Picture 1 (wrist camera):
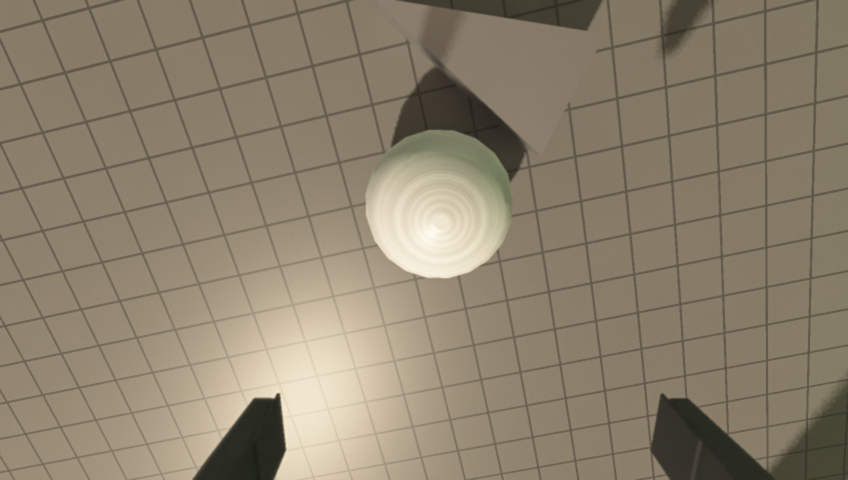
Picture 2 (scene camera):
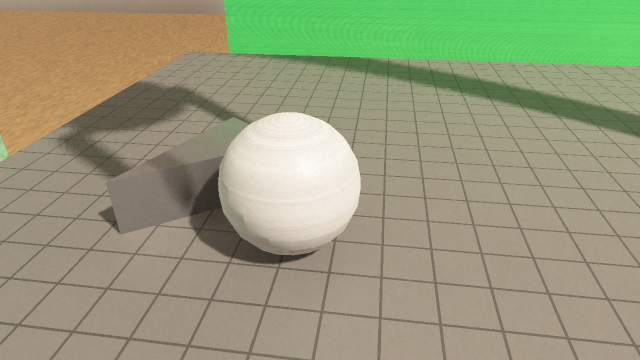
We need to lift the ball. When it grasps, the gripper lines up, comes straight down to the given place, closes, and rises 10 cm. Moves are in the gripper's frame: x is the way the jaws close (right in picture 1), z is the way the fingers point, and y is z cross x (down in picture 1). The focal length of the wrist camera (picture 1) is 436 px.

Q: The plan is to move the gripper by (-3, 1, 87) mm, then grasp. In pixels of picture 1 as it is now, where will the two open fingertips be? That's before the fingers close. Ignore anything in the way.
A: (342, 282) and (543, 283)

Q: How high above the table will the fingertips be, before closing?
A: 34 mm

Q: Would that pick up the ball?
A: No.

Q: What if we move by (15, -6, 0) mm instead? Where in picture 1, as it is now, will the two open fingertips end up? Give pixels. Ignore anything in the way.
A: (349, 400) and (727, 400)

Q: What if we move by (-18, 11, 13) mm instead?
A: (235, 423) and (555, 423)

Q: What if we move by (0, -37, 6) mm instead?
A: (276, 261) and (667, 261)

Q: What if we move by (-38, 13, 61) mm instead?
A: (235, 340) and (464, 340)
